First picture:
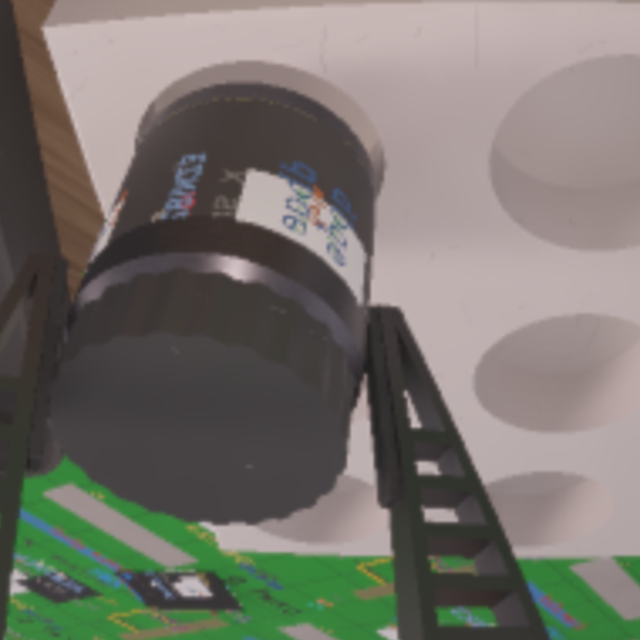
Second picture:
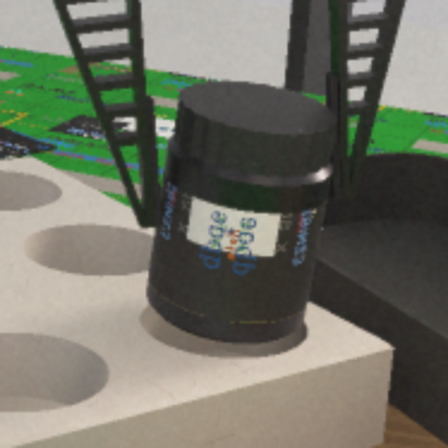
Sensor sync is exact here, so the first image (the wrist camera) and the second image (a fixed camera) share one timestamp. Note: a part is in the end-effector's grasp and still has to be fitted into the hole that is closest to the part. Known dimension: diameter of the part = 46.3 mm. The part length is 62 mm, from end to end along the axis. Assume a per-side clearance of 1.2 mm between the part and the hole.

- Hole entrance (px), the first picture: [258, 165]
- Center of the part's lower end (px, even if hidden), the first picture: [255, 182]
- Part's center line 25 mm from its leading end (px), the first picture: [234, 269]
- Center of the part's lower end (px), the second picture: [224, 308]
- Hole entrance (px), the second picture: [224, 323]
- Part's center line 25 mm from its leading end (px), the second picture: [237, 229]
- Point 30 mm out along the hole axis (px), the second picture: [231, 225]
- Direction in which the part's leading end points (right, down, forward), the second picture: [-0.14, 0.93, 0.34]
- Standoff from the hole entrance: 0.4 cm
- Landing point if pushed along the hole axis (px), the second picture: [223, 322]
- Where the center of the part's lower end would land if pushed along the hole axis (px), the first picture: [257, 167]
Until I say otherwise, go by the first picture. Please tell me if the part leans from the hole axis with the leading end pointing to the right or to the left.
Right
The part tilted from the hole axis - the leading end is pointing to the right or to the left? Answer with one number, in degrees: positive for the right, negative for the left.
2
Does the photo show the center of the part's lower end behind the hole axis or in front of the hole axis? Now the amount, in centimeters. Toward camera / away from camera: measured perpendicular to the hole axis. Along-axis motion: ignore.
Behind, 0.1 cm
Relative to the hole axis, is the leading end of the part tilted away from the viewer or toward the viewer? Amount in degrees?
Away, 5 degrees
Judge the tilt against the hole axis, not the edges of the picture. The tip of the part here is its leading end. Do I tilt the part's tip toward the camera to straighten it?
Yes.
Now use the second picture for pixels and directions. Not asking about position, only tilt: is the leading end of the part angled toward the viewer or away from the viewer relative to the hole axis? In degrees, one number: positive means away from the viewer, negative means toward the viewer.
4
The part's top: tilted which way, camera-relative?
Toward the camera.
